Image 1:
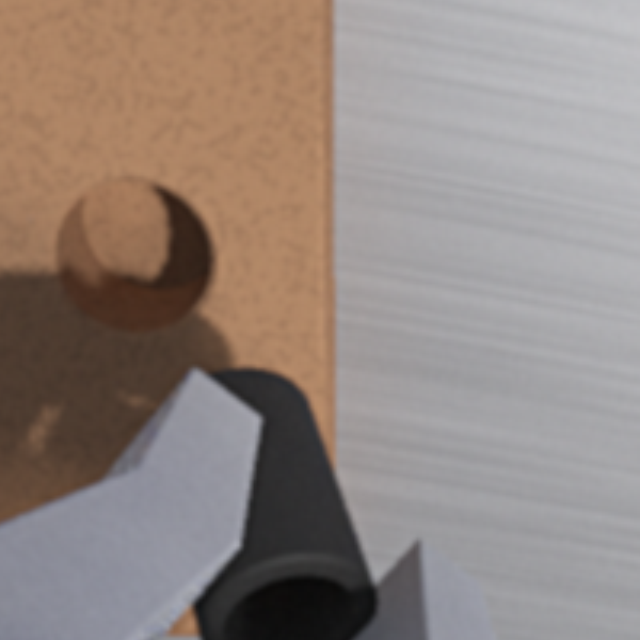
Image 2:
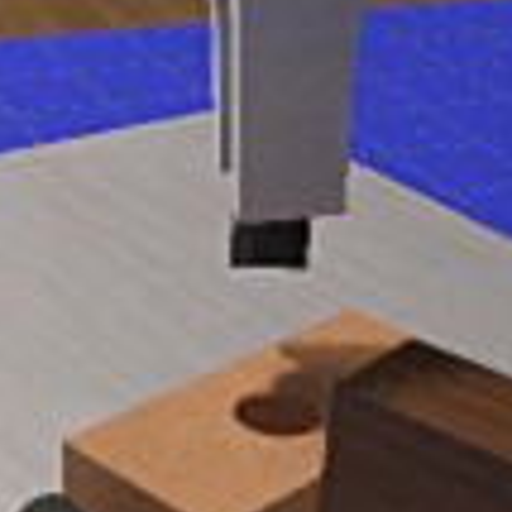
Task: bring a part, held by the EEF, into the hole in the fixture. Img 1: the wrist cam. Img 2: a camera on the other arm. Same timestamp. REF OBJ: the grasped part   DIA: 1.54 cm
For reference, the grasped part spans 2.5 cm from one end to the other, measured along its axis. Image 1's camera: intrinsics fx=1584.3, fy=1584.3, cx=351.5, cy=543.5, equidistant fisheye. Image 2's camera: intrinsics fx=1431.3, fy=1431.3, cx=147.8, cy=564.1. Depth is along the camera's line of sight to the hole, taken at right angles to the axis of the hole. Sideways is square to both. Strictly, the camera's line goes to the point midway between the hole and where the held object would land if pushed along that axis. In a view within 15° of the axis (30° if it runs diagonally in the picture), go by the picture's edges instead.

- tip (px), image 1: [233, 431]
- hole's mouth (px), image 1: [131, 259]
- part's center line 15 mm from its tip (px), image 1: [266, 542]
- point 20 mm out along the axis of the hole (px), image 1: [91, 326]
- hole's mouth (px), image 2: [278, 412]
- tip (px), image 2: [268, 268]
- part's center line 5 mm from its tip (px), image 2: [270, 242]
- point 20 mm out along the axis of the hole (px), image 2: [288, 320]
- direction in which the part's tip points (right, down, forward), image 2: [-0.03, 0.98, 0.21]
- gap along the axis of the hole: 22.8 mm
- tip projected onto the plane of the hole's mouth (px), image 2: [258, 371]
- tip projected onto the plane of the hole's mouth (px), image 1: [261, 343]
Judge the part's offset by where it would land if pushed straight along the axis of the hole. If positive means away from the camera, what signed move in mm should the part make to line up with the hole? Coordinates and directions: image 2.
-15.7 mm
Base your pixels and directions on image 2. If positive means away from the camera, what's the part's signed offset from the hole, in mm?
+15.7 mm
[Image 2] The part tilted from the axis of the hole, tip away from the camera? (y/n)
no
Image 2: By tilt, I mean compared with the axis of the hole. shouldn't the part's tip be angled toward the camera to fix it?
no
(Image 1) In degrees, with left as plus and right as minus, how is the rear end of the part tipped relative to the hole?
-23°
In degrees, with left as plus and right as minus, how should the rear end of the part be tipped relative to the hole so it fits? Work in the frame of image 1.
+23°
